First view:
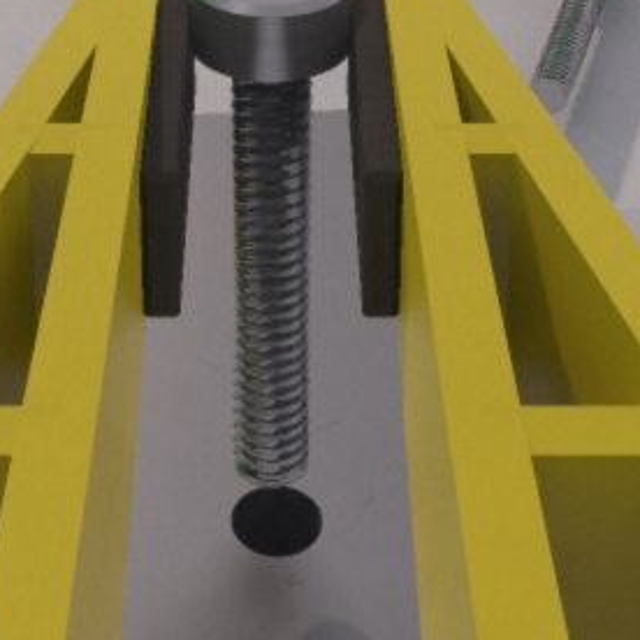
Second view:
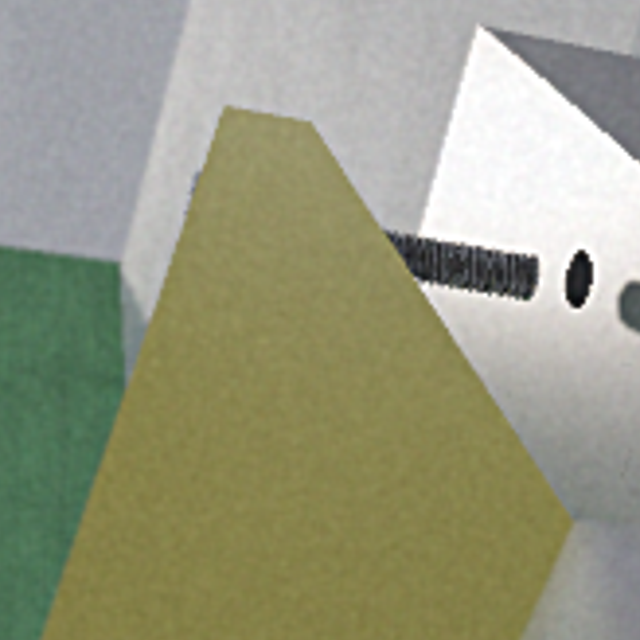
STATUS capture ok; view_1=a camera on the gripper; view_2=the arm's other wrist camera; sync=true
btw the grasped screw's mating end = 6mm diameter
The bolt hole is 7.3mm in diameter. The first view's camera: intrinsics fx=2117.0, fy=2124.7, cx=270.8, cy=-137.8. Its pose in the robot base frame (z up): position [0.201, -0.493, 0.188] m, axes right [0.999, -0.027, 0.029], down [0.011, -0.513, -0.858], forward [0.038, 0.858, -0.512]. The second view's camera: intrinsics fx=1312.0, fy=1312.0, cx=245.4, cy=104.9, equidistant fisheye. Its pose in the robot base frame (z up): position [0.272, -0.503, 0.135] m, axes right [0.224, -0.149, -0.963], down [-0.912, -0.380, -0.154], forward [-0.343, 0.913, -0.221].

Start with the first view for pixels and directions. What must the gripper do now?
Tilt the grasped screw's back end 8.3° towards the camera, pivoting on its tip. Shift the grasped screw 0.6 mm right. Then slide it straight in.
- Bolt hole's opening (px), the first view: (276, 520)
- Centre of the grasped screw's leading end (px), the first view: (271, 465)
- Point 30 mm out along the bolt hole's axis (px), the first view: (289, 226)
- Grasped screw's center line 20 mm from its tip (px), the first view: (271, 242)
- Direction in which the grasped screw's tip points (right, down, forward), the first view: [0.00, 0.92, 0.38]
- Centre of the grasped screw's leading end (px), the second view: (532, 278)
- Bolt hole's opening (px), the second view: (578, 279)
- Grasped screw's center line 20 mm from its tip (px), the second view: (371, 250)
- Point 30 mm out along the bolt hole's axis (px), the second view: (345, 250)
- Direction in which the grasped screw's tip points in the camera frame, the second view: [0.98, 0.18, 0.08]
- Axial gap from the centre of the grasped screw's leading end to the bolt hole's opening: 6.1 mm
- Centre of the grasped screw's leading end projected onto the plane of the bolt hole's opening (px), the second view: (576, 283)
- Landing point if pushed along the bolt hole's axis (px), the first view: (269, 520)
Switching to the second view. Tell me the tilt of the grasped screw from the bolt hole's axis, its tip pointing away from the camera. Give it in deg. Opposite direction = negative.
-8.2
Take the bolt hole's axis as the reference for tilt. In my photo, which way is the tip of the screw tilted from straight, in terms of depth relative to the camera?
Toward the camera
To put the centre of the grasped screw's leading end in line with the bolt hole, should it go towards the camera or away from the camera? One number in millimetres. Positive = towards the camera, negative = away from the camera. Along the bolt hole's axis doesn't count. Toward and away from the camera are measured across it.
0.3
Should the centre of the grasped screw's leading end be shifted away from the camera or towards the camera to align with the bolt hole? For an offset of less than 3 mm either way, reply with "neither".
neither
